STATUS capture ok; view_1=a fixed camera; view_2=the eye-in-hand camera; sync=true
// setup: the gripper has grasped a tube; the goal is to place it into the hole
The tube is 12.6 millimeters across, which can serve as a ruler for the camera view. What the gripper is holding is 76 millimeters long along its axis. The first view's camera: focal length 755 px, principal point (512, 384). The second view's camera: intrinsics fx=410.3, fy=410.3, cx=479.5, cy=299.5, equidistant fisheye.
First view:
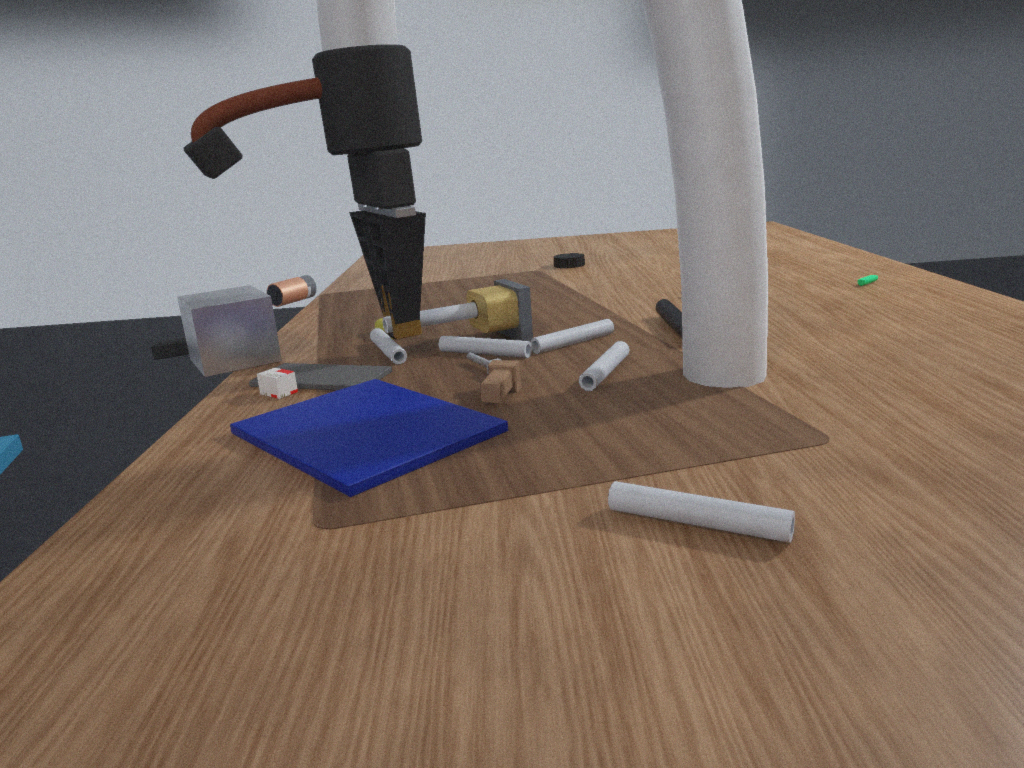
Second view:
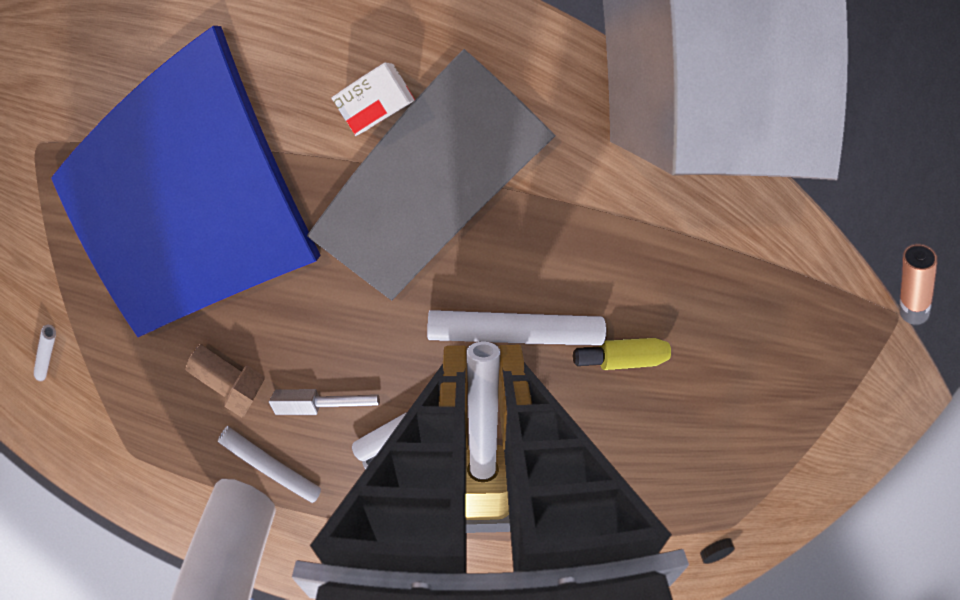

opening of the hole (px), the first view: (474, 309)
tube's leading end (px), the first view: (474, 309)
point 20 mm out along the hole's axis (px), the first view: (451, 313)
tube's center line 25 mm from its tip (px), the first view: (445, 314)
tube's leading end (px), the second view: (482, 468)
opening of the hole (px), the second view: (483, 469)
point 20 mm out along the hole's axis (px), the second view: (483, 444)
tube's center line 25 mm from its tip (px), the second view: (483, 437)
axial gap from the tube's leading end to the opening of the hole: 0.2 mm
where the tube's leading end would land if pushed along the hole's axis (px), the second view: (482, 469)
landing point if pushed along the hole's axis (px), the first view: (474, 309)
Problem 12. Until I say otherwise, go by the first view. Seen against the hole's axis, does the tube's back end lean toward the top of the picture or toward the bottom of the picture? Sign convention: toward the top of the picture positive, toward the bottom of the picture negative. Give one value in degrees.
0
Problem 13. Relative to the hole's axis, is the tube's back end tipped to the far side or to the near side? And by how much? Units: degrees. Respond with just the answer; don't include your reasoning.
0°
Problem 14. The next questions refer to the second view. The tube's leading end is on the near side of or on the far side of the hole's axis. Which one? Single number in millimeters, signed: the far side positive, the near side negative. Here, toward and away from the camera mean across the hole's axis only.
0.2
